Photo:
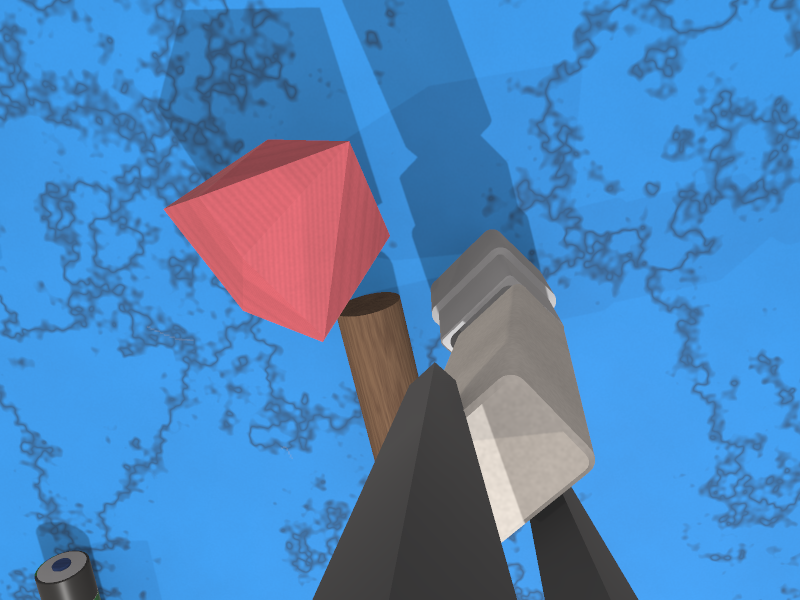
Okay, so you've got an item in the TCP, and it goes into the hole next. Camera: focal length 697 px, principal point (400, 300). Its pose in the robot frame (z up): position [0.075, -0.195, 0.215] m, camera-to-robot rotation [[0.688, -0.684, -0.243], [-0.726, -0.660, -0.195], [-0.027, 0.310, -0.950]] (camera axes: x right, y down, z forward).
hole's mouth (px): (502, 335)
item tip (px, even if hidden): (509, 335)
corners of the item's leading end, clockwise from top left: (458, 339), (518, 284), (563, 330), (502, 384)
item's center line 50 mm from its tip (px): (503, 399)
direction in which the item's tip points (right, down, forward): [0.18, -0.18, 0.97]
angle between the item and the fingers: 15 degrees
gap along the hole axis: 8.7 mm
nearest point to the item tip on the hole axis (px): (506, 347)
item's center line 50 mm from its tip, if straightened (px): (544, 436)
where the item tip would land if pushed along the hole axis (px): (505, 323)

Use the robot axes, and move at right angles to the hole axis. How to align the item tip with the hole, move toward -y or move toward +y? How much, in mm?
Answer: -y, 1.7 mm

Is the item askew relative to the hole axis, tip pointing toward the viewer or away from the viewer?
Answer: away

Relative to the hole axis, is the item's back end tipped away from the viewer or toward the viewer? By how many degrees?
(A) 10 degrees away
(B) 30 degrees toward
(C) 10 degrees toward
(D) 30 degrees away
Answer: C

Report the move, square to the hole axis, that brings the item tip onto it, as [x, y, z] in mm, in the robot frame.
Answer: [-2.9, -1.7, 0.0]

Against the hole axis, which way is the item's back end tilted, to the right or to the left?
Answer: left

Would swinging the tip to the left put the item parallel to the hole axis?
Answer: yes

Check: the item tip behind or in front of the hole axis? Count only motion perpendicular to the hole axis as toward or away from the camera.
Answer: in front

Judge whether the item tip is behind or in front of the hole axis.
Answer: in front

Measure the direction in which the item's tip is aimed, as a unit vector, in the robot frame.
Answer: [0.01, -0.20, -0.98]
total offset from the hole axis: 3.4 mm
